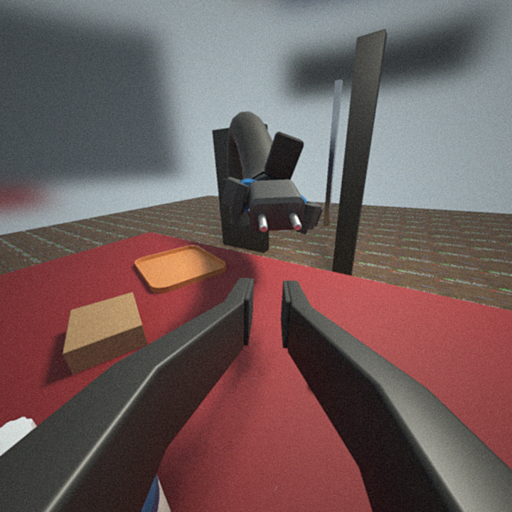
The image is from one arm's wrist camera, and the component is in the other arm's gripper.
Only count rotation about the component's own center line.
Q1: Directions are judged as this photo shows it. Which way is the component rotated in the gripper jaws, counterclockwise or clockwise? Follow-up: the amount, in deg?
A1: 16 degrees counterclockwise

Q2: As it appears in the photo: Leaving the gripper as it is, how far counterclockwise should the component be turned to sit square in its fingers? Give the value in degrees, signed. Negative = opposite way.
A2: -16

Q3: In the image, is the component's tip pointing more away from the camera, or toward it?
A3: toward

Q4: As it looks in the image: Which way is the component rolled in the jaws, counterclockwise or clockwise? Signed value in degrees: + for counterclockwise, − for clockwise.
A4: 16

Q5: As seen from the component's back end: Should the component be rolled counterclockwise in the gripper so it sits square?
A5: yes
